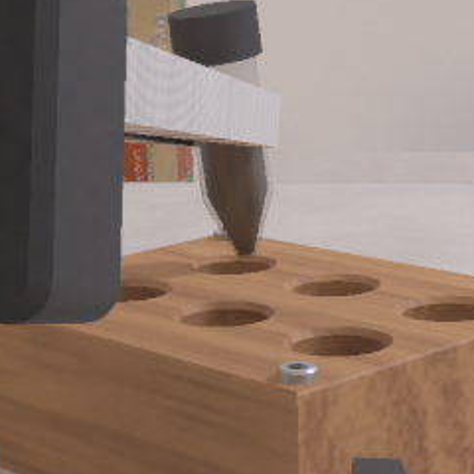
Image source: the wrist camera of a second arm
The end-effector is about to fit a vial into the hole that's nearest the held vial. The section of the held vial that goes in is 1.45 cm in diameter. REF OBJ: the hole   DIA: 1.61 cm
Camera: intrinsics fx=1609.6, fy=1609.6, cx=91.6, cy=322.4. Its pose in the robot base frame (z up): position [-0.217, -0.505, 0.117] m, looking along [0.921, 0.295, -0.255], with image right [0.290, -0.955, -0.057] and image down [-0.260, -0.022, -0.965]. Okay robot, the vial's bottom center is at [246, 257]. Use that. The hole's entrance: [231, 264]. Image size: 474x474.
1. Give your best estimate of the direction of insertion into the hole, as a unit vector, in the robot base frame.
[0.00, 0.00, -1.00]
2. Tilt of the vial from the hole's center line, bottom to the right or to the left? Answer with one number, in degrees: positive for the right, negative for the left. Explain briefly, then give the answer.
Bottom at [246, 257]
50 mm back along its center line: [211, 12]
If it were straight, that would be at [238, 7]
The difference has a component of 26.6 px to the left
At about 5.15 px/mm, that's 26.6 / 5.15 = 5.2 mm
Its top leans asin(5.2 / 50) = 6° that way, so its bottom points to the right
=> 6
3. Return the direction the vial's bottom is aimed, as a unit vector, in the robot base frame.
[0.09, -0.09, -0.99]
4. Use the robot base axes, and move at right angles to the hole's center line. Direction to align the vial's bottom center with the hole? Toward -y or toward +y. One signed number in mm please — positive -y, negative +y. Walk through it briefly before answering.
Move to the right ≈ -3.1 mm, along [0.21, -0.98, 0.00]
Move away from the viewer ≈ 0.0 mm, along [0.98, 0.21, 0.00]
y: -3.1 × -0.98 + 0.0 × 0.21 = 3.0 mm
=> -3.0
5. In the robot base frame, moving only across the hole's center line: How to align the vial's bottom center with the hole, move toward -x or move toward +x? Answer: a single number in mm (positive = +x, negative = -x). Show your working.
Move to the right ≈ -3.1 mm, along [0.21, -0.98, 0.00]
Move away from the viewer ≈ 0.0 mm, along [0.98, 0.21, 0.00]
x: -3.1 × 0.21 + 0.0 × 0.98 = -0.7 mm
=> -0.7
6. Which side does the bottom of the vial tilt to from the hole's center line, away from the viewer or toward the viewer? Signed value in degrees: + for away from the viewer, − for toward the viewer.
4
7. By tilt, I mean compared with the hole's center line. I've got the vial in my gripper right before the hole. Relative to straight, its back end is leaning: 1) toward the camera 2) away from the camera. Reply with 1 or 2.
1
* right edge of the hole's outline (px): [271, 262]
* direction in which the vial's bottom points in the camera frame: [0.16, 0.94, 0.31]
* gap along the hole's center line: 1.4 mm
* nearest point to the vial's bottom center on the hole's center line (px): [231, 257]
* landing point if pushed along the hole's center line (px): [246, 263]
